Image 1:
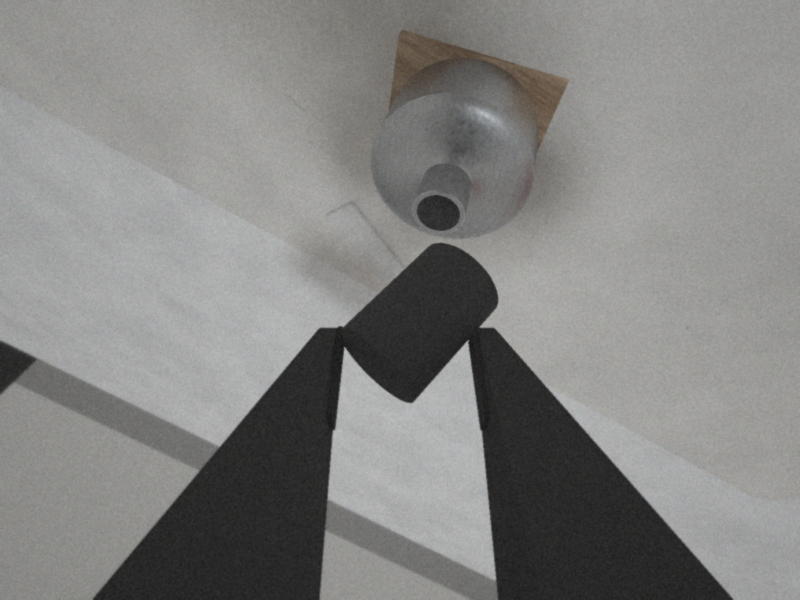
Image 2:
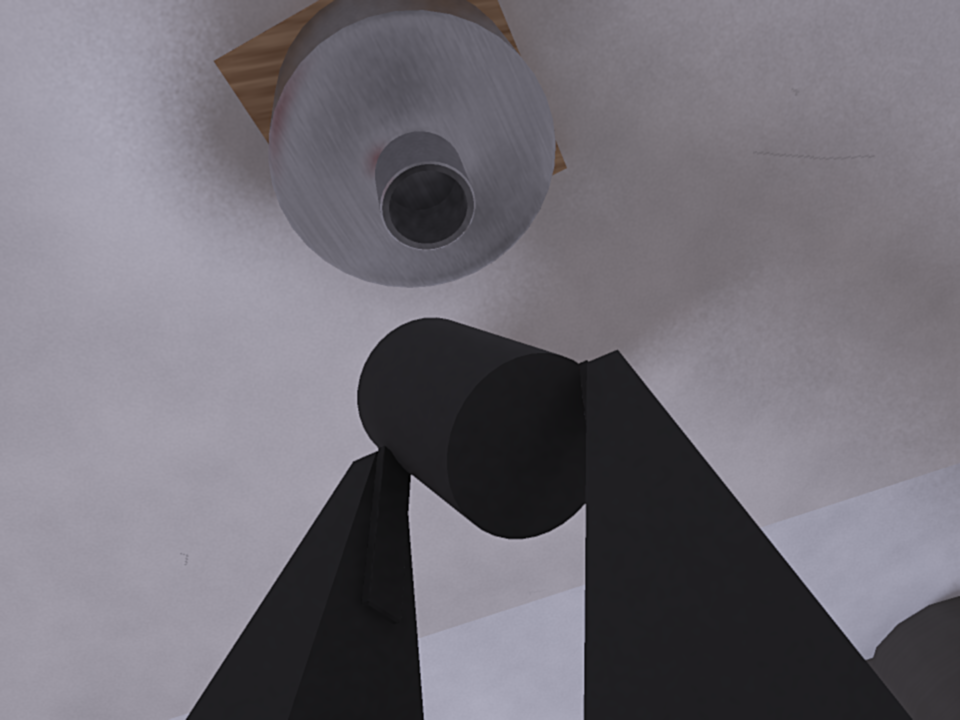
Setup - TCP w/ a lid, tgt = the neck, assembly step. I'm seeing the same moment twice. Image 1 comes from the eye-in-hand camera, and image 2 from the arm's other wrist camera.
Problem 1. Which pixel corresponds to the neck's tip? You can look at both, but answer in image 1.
(438, 213)
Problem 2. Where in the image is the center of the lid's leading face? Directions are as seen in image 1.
(460, 279)
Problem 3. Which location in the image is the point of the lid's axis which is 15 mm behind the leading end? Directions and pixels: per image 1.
(420, 320)
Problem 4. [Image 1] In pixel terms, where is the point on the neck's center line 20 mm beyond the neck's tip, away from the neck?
(425, 258)
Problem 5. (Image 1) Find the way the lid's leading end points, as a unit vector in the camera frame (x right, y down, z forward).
[0.66, -0.65, 0.39]
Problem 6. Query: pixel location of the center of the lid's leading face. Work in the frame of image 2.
(427, 390)
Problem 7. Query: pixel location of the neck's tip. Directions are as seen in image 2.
(428, 208)
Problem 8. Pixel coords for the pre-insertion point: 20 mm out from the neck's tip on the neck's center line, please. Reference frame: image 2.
(443, 263)
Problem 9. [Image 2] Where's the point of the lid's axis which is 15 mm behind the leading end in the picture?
(474, 415)
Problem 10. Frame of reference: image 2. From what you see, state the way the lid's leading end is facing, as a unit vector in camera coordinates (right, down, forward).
[-0.46, -0.18, 0.87]
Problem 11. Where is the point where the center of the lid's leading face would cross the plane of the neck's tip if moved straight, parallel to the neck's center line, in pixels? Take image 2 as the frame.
(406, 277)
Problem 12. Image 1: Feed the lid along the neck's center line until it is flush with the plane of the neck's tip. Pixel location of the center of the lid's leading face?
(478, 195)
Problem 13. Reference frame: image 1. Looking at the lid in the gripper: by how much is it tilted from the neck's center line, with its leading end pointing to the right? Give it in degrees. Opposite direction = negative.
26.7
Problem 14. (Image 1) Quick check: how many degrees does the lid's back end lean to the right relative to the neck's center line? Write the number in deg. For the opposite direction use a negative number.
-26.7
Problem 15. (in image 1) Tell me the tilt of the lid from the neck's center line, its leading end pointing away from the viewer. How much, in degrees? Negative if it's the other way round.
-11.1
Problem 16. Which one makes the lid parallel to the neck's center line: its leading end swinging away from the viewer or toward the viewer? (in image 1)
Away
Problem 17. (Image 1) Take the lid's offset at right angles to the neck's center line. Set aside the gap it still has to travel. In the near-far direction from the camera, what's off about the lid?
It's too near the camera.
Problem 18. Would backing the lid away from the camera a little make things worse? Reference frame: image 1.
No
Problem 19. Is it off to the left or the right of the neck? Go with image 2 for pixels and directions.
left
